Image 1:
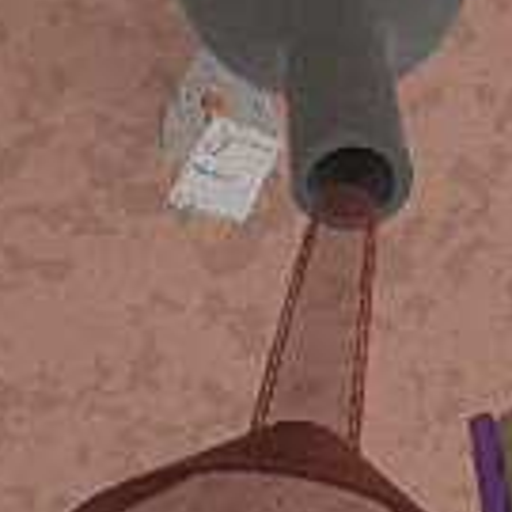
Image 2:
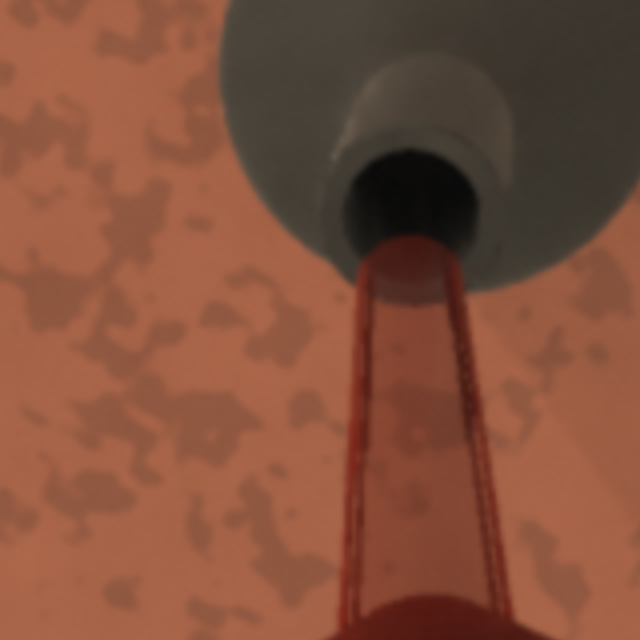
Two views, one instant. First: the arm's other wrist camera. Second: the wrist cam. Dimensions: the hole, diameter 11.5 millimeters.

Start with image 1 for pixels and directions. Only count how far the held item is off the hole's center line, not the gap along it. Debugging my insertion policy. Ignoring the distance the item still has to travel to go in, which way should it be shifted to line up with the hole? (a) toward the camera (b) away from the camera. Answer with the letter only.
b

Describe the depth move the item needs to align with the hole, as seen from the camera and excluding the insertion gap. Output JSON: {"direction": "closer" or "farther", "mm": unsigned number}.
{"direction": "farther", "mm": 2.6}

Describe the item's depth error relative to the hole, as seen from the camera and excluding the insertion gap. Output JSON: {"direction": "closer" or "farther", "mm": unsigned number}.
{"direction": "closer", "mm": 2.6}

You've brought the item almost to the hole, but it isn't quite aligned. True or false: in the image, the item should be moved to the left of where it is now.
False

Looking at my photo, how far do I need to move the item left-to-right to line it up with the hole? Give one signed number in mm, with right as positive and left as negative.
+1.4 mm

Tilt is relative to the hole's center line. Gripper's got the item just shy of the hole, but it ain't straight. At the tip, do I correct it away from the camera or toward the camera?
Toward

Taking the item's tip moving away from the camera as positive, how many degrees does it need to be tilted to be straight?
-9°

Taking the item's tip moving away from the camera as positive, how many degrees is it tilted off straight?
9°

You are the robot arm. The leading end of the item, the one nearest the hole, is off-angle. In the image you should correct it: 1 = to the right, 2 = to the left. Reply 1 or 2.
2
